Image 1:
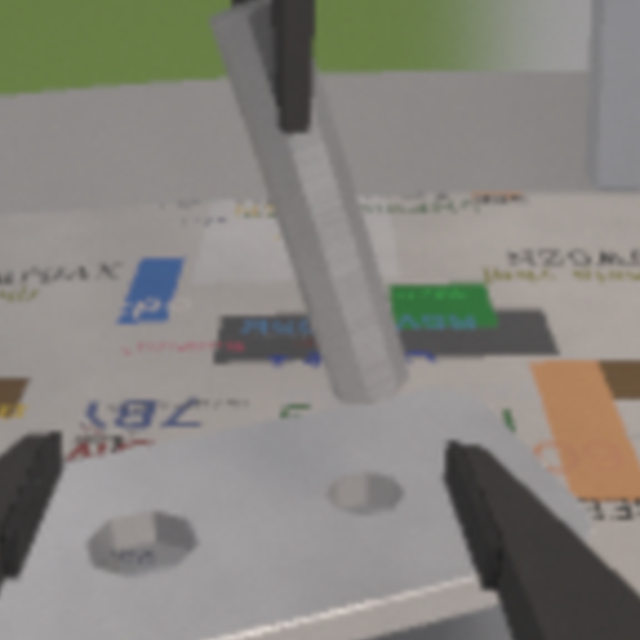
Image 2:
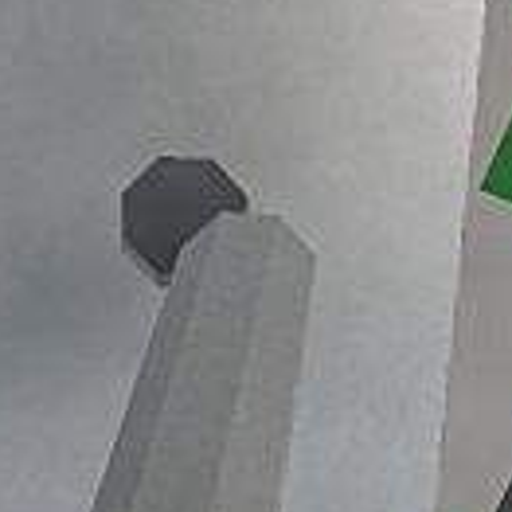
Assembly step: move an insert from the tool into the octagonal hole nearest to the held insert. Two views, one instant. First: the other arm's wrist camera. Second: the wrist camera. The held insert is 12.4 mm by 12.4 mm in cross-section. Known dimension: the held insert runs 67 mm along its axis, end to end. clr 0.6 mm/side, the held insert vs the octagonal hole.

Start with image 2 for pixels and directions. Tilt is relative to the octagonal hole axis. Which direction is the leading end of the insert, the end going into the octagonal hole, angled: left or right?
right
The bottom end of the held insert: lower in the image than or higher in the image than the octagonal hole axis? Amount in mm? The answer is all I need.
0.9 mm lower
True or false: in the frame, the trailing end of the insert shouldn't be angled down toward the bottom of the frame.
True
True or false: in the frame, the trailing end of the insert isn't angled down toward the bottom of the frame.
False
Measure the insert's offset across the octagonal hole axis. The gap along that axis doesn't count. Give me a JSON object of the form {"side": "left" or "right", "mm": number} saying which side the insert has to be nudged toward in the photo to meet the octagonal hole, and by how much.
{"side": "left", "mm": 5.9}
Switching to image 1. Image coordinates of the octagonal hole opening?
(365, 493)
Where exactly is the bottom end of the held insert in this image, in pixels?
(371, 386)
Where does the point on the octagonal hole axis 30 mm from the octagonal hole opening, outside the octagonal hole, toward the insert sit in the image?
(362, 347)
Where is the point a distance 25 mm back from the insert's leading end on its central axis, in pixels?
(330, 251)
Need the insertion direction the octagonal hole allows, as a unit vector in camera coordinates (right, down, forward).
[0.07, 0.83, 0.56]
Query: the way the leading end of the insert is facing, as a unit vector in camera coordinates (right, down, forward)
[0.31, 0.82, 0.48]
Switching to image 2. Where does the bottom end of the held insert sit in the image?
(247, 276)
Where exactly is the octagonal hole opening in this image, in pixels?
(183, 223)
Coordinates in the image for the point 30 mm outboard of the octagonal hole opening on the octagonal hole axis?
(185, 276)
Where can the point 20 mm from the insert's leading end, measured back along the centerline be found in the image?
(224, 372)
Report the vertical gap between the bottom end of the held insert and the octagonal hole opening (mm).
25.4
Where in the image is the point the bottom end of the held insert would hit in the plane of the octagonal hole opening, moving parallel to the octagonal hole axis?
(238, 231)
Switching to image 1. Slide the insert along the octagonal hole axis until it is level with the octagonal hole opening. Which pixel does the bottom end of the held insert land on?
(373, 510)
